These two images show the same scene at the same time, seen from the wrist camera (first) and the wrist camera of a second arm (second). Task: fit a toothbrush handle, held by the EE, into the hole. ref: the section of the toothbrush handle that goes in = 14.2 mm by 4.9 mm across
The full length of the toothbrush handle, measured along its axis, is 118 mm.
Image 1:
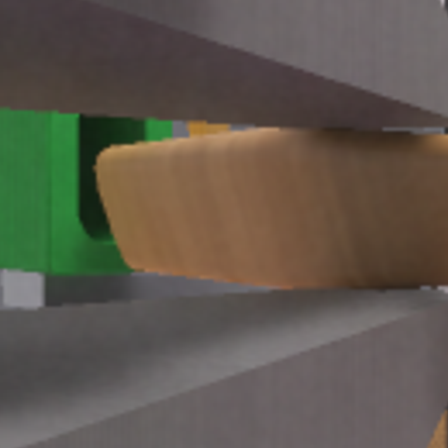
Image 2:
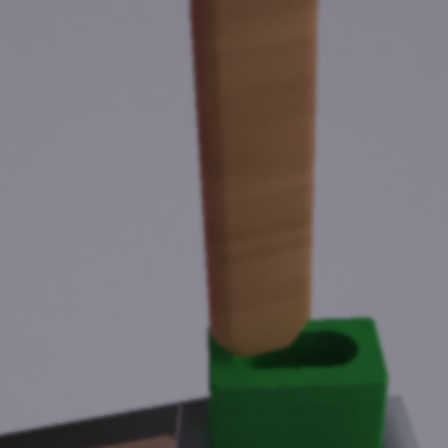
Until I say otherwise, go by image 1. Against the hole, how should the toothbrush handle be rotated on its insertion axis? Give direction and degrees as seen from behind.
Clockwise 18°

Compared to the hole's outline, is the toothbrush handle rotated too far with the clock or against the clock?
against

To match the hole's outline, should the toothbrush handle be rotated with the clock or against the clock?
with

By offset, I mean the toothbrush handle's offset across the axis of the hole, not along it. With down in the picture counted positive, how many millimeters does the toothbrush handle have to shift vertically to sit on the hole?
-5 mm

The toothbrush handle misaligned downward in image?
Yes

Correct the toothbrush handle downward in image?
No

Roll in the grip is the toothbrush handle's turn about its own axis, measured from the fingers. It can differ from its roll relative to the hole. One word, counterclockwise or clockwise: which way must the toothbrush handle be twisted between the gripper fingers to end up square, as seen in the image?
clockwise

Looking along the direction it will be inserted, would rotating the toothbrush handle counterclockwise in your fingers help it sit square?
No
